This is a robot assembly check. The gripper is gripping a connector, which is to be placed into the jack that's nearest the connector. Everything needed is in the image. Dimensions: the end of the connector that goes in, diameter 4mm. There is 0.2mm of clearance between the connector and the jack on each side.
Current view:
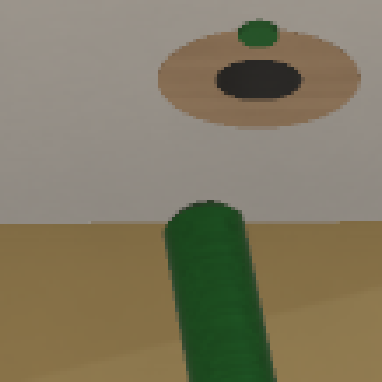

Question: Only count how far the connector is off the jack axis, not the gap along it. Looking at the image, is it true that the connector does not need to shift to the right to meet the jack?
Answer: No

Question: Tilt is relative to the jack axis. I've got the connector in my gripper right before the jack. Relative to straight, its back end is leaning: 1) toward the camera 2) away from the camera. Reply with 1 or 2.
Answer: 1

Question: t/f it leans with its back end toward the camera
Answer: true

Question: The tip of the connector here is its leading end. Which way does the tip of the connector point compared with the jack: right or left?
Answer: Left

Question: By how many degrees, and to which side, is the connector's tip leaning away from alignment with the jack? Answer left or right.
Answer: 10 degrees, left

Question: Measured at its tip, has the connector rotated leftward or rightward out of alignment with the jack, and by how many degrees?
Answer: Leftward, 10°
